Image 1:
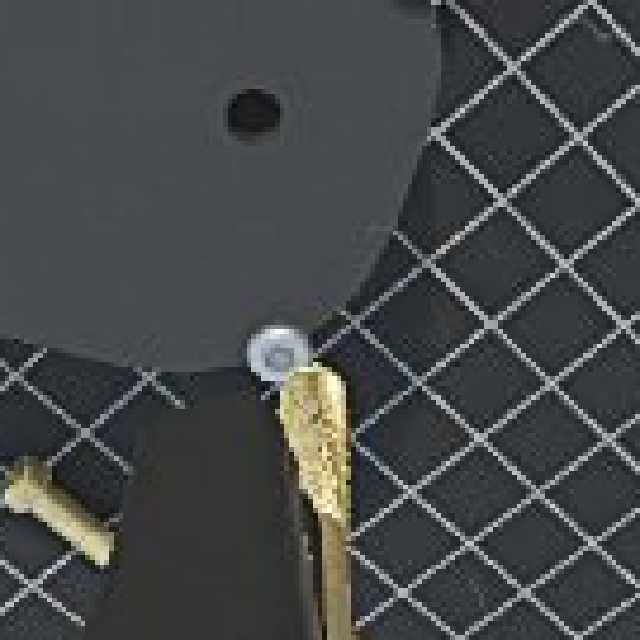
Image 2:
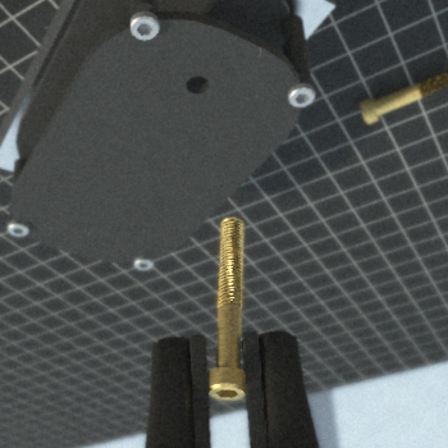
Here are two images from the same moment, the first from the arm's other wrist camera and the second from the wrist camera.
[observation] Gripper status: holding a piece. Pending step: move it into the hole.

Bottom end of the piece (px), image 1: (313, 393)
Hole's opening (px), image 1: (253, 117)
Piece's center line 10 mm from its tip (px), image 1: (311, 475)
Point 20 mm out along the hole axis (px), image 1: (249, 226)
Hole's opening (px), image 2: (197, 85)
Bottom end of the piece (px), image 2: (232, 223)
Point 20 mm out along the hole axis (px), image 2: (202, 165)
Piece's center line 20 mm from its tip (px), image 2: (229, 327)
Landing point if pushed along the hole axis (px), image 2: (220, 72)
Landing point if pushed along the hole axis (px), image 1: (303, 160)
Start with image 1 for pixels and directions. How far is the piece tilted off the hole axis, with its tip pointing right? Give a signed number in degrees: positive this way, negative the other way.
2
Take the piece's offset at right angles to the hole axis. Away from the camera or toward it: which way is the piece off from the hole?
away
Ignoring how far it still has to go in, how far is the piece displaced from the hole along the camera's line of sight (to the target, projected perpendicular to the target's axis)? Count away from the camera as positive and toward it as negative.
+4 mm
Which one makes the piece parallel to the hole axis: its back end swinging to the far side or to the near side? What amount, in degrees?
Far side, 5 degrees
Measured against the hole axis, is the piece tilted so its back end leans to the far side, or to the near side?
Near side
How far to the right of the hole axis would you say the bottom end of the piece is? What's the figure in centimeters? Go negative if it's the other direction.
0.4
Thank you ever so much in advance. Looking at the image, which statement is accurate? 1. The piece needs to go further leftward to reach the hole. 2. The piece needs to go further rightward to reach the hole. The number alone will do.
1
